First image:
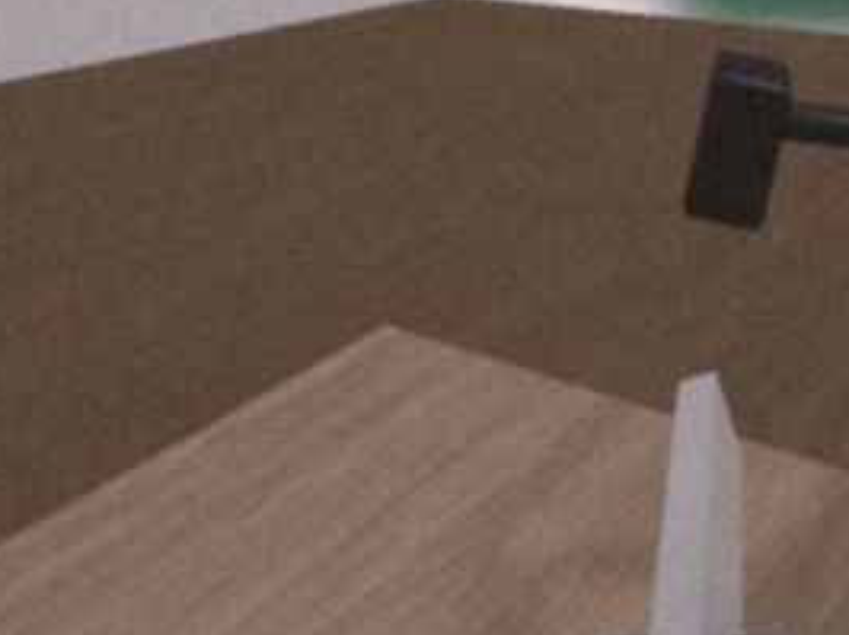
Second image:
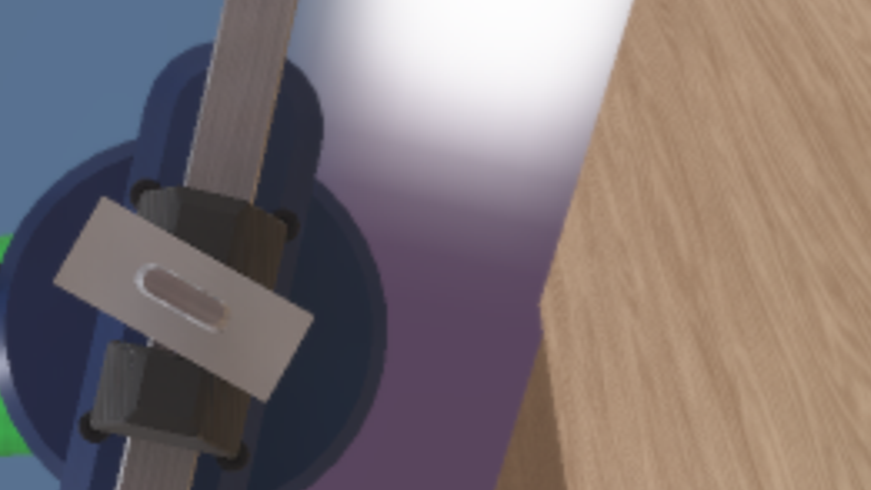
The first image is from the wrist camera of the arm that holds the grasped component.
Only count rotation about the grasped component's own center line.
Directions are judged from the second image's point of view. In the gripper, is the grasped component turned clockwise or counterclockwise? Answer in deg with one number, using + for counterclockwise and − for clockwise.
-17
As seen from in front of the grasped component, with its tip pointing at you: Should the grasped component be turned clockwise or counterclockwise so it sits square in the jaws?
counterclockwise
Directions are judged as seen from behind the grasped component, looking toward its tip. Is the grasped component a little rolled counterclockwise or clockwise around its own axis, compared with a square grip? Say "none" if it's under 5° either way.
counterclockwise
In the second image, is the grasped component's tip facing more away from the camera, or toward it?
toward
